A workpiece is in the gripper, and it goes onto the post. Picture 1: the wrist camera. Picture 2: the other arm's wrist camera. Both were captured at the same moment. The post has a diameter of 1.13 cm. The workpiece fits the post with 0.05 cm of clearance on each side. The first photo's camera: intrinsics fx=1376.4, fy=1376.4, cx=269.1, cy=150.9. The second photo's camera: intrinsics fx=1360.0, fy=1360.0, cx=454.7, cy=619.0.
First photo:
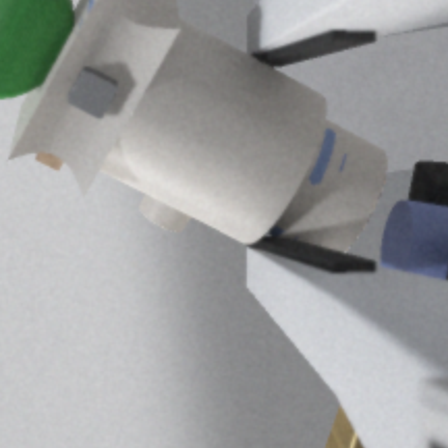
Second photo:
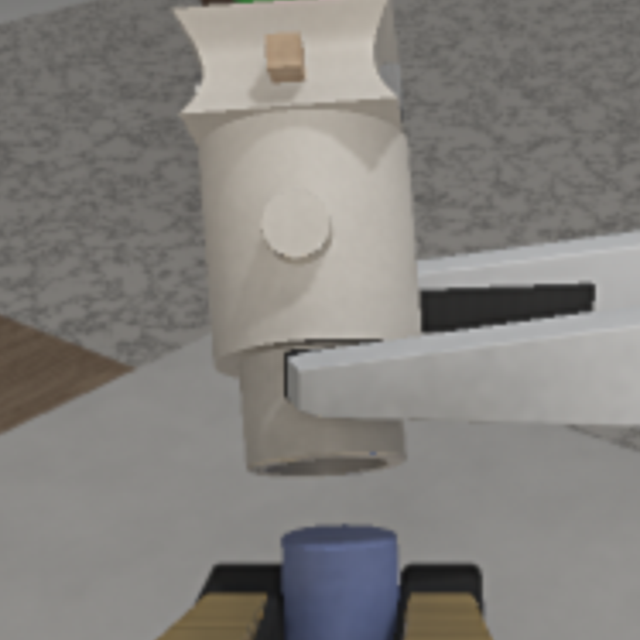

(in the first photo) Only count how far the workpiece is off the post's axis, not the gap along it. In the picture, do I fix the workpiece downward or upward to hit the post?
Fix it downward in the picture.
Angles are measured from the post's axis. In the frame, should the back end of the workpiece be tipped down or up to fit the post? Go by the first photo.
down
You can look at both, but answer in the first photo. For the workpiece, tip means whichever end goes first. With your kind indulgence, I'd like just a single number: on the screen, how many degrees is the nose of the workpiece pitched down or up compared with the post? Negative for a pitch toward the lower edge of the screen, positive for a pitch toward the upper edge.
-17°
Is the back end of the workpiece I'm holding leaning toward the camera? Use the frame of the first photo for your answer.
Yes.
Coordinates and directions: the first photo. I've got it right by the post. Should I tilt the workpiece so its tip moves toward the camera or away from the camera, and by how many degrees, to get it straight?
Tip toward the camera, 2°
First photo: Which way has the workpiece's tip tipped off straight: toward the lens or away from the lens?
Away from the lens, by 2°.
